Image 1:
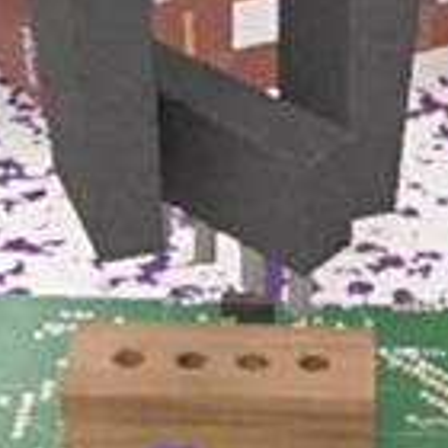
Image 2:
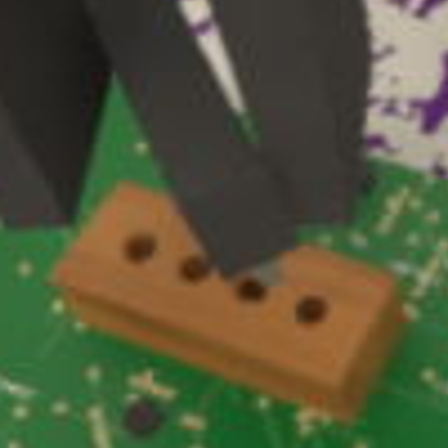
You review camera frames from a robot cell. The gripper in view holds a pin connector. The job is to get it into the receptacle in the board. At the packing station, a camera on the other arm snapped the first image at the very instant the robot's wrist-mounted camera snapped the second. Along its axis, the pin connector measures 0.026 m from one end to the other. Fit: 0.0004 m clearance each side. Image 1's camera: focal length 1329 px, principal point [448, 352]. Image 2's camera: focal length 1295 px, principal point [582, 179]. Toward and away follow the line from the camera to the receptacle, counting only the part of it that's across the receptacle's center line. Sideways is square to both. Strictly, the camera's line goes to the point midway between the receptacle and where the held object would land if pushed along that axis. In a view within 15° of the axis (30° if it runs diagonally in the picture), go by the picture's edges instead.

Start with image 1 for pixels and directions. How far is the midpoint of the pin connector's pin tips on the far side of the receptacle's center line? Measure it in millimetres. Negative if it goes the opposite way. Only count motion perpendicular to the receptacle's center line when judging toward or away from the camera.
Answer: 5.6
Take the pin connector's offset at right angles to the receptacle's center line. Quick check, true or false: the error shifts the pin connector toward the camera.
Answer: False
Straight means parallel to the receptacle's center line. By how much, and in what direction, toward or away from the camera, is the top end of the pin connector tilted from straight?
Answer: 5° toward the camera
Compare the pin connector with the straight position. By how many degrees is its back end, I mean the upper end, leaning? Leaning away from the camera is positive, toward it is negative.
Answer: -5°
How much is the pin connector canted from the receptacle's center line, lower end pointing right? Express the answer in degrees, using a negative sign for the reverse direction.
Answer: 1
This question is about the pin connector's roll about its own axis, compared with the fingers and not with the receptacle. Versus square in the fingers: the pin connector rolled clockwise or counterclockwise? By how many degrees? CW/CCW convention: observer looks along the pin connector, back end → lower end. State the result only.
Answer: 29° counterclockwise
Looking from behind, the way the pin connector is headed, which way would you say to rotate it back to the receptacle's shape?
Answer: Counterclockwise.
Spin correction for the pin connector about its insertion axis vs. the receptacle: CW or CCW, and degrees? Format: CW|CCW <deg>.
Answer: CCW 39
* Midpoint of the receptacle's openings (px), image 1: [222, 358]
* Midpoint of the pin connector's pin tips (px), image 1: [229, 271]
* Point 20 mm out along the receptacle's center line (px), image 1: [219, 227]
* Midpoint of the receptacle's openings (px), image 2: [223, 276]
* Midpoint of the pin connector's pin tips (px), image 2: [233, 196]
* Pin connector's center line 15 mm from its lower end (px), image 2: [195, 127]
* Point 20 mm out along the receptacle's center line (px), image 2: [181, 181]
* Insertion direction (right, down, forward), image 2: [0.01, 0.58, 0.81]
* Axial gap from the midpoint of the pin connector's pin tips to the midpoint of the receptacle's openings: 10.0 mm
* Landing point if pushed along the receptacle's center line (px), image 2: [251, 241]
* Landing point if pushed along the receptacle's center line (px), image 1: [230, 333]
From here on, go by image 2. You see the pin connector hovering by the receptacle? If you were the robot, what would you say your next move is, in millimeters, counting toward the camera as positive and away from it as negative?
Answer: +3.3 mm
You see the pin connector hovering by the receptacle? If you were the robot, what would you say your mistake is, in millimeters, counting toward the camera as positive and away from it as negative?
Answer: -3.3 mm
